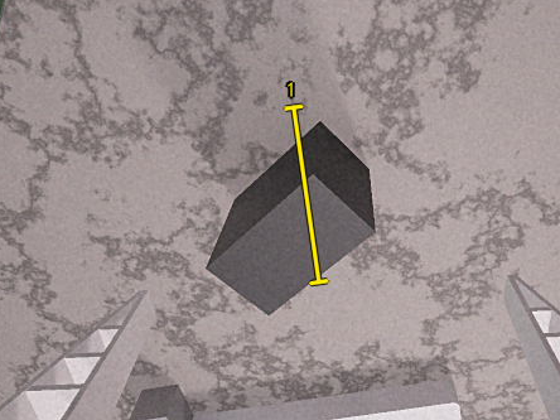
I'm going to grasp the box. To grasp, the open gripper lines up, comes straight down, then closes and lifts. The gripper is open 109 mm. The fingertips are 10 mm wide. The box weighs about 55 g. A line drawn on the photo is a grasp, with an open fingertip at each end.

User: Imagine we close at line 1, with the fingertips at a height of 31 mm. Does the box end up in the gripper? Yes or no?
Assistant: Yes
